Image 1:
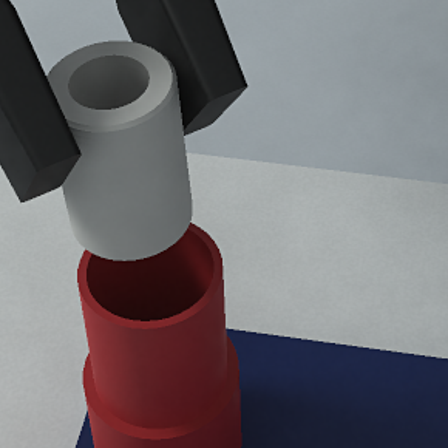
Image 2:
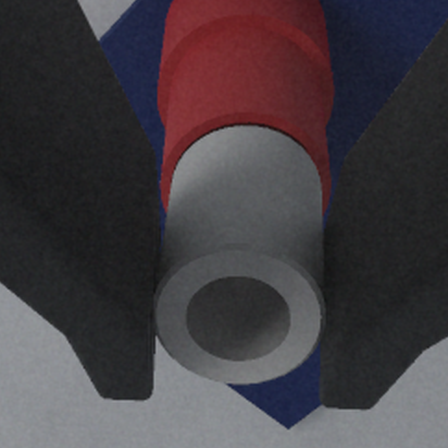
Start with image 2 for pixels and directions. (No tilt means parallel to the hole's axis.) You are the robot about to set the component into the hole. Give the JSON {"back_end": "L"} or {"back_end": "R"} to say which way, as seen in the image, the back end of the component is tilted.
{"back_end": "L"}
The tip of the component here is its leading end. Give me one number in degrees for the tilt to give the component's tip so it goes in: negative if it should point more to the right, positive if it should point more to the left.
+2°
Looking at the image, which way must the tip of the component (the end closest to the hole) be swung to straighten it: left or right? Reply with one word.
left
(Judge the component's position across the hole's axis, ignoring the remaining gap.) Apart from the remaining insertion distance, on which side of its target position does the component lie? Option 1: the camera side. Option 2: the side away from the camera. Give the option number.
1
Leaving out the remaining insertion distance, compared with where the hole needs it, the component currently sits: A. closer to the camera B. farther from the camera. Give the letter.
A
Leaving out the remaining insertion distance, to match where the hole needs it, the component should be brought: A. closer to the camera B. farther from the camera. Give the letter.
B
